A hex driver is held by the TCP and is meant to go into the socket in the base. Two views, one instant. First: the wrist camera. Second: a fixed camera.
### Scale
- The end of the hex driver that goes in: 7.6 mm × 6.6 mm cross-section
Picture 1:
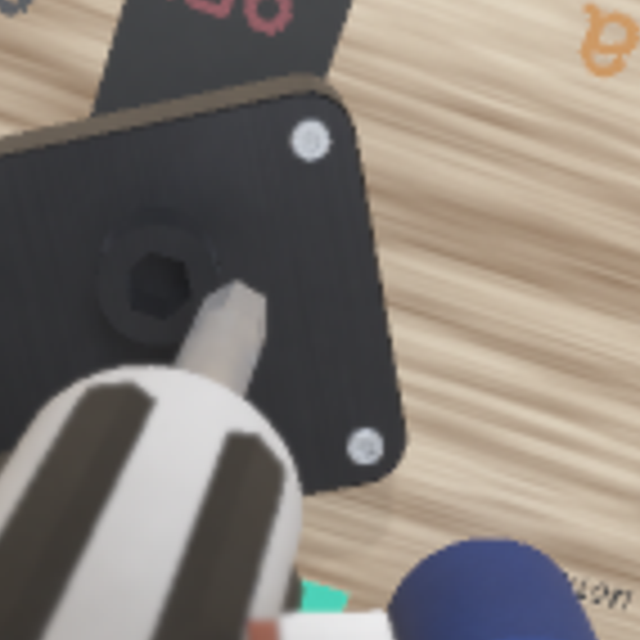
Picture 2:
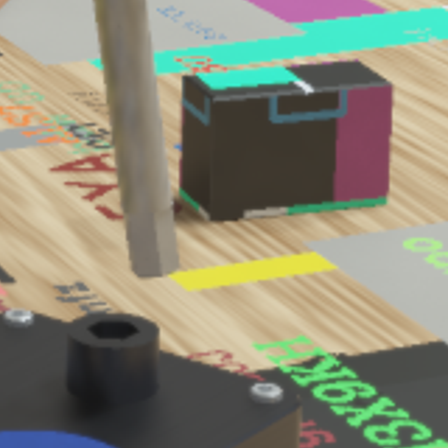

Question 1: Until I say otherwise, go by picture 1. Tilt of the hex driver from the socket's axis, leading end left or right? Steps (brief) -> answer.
Leading end at x=237, y=313
50 mm back along its center line: x=157, y=502
If it were straight, that would be at x=257, y=482
The difference has a component of 101.4 px left
At about 11.89 px/mm, that's 101.4 / 11.89 = 8.5 mm
Its back end leans asin(8.5 / 50) = 10° that way, so its leading end points right
Final answer: Right
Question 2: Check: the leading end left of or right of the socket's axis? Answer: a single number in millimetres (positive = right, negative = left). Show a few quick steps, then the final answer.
Leading end at x=237, y=313, socket at x=157, y=286
Gap along the axis ≈ 11.9 mm
Pushed straight in, it lands at x=233, y=283
Its miss has a component of 75.9 px right
Scale that way ≈ 8.71 px/mm
Offset = 75.9 / 8.71 = 8.7 mm
Final answer: 8.7
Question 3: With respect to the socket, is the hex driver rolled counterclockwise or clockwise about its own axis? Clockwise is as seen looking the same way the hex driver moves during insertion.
Clockwise
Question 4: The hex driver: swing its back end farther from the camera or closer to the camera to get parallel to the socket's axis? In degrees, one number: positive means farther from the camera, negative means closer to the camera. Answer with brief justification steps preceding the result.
Leading end at x=237, y=313
50 mm back along its center line: x=157, y=502
If it were straight, that would be at x=257, y=482
The difference has a component of 18.3 px farther from the camera
At about 11.05 px/mm, that's 18.3 / 11.05 = 1.7 mm
Its back end leans asin(1.7 / 50) = 2° that way, so its leading end points closer to the camera
Final answer: -2
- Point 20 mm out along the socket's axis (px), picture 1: x=156, y=338
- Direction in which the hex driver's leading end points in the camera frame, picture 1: [0.14, -0.46, 0.88]
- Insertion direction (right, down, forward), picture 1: [-0.03, -0.43, 0.90]
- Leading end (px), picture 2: x=155, y=272
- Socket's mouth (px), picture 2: x=113, y=329
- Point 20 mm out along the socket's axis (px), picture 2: x=115, y=205
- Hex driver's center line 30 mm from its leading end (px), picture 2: x=129, y=74
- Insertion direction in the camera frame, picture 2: [0.02, 0.95, 0.32]
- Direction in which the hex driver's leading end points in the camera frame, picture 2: [0.15, 0.97, 0.21]
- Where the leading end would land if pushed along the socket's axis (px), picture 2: x=154, y=346
